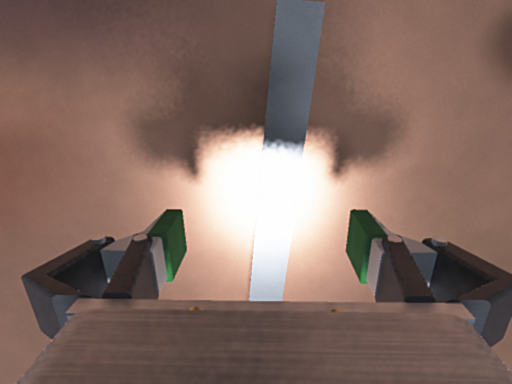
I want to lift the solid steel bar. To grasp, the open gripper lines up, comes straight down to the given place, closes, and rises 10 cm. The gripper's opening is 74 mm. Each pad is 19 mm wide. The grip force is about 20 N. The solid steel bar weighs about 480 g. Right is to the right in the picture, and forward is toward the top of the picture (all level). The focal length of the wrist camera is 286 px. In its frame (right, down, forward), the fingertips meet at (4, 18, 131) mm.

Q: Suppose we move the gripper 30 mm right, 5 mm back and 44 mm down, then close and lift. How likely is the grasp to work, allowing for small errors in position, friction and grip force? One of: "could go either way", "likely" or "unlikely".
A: could go either way
